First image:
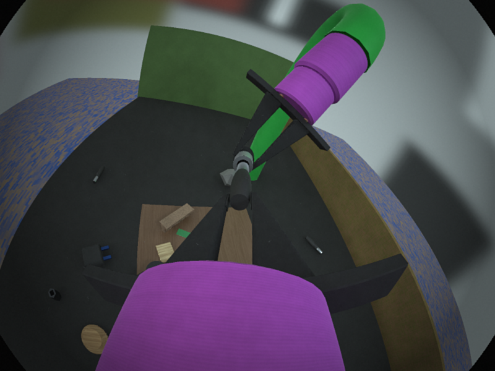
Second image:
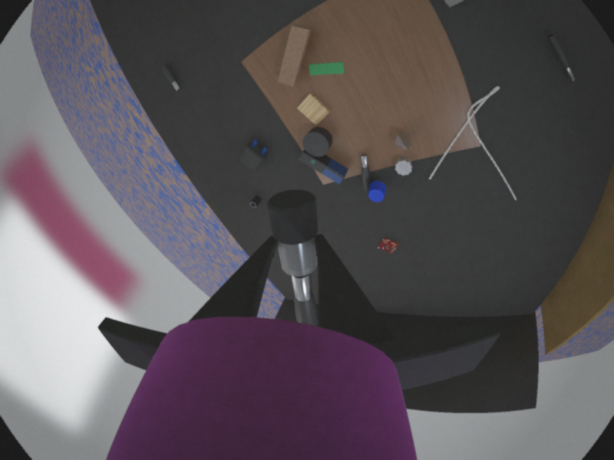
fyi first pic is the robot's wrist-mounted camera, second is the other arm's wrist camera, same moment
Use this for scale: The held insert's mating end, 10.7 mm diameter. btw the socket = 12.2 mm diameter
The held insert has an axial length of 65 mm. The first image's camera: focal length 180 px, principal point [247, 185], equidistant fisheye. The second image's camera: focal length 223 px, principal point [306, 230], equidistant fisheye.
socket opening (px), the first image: [243, 165]
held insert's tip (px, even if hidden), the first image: [243, 167]
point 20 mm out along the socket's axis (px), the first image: [242, 172]
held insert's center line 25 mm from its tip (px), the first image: [242, 177]
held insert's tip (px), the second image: [300, 272]
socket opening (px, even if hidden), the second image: [299, 264]
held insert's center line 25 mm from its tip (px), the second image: [304, 300]
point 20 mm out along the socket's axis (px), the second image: [302, 288]
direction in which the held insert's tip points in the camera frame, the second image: [-0.08, -0.84, -0.53]
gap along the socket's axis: 6 mm
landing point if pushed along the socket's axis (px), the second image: [299, 264]
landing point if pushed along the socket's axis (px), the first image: [243, 165]
